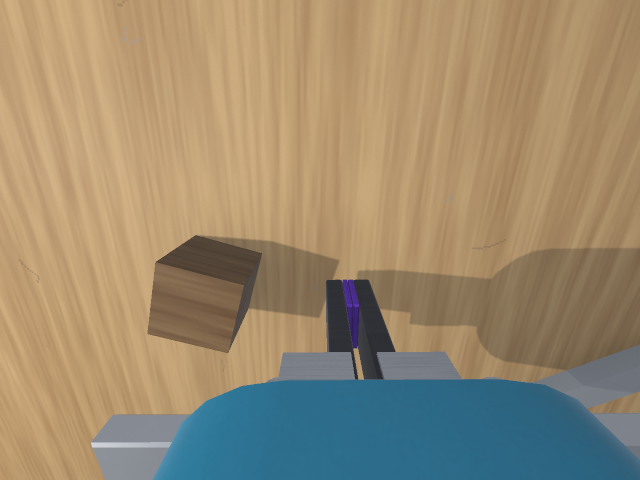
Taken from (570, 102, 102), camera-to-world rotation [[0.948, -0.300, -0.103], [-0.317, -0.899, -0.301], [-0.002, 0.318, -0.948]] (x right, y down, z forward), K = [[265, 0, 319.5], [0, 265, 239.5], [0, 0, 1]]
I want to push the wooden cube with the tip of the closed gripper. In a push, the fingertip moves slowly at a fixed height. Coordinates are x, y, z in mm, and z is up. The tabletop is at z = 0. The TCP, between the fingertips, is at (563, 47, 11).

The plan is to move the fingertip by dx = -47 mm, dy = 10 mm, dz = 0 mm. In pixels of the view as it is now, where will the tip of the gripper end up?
(226, 310)

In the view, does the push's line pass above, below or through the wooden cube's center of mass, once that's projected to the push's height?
Below it

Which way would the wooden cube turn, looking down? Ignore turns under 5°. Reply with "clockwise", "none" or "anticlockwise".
clockwise
